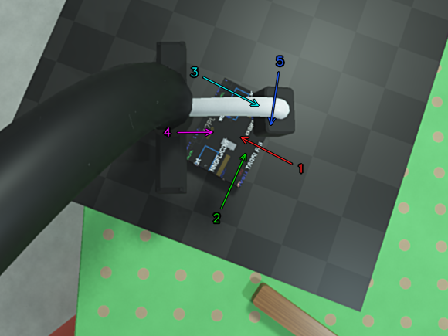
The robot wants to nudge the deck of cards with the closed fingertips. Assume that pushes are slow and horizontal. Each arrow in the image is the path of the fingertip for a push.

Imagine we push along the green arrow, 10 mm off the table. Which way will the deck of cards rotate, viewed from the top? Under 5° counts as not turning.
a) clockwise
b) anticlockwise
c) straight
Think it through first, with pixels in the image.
The push goes from (221, 208) to (245, 154).
In the image, it goes mostly up.
The center of mass is at (231, 133).
The push's line passes right of the center of mass.
Pushing up, right of the center of mass, turns it counterclockwise.
Answer: b
